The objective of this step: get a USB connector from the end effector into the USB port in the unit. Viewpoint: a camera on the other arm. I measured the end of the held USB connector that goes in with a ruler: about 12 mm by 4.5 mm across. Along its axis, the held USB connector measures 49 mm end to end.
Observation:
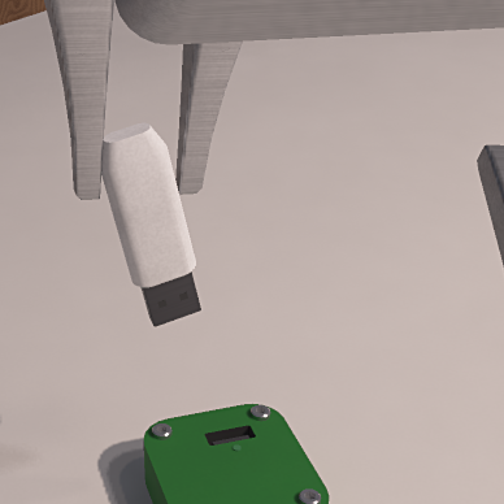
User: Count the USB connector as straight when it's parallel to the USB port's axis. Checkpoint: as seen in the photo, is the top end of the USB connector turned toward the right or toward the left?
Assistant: left
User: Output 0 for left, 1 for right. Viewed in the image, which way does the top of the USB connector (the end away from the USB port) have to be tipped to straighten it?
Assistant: 1
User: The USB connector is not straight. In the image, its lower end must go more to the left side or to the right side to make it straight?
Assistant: left
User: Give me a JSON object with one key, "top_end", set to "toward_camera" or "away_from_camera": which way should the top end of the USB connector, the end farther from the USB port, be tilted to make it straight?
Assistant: {"top_end": "away_from_camera"}
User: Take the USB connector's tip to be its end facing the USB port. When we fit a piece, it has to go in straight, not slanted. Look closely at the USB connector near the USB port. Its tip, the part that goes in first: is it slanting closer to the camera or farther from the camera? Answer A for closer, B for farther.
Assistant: B
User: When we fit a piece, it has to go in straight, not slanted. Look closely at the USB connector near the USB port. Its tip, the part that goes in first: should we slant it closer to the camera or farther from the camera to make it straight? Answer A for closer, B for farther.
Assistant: A
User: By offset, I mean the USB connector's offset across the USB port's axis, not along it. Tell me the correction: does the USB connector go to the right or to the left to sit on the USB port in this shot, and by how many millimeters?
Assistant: To the right, 13.2 millimeters
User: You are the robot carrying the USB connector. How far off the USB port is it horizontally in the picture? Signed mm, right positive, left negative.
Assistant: -13.2 mm
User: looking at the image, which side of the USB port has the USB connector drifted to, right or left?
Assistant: left
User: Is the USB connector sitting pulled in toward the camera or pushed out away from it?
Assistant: Pulled in toward the camera, 7.4 mm.
